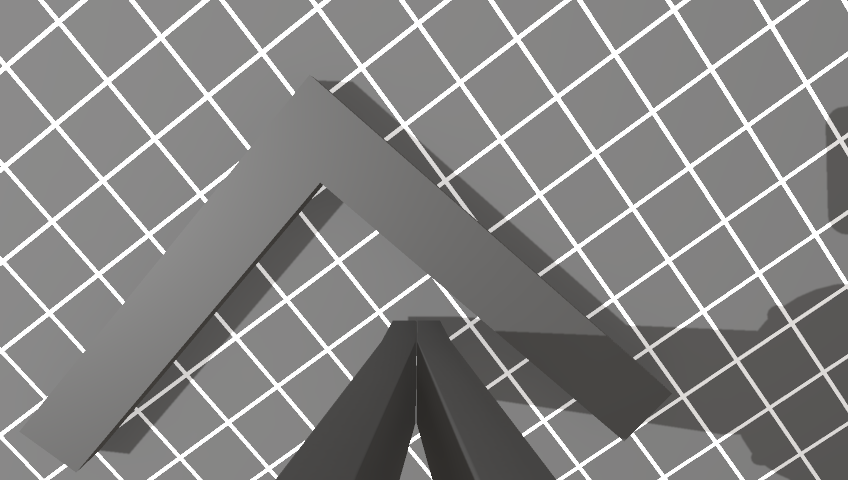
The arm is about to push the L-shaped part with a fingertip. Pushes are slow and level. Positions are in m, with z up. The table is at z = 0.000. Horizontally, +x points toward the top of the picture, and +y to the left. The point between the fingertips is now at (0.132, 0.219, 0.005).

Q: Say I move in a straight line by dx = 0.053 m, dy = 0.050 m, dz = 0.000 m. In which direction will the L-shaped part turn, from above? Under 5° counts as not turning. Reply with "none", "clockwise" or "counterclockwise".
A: none
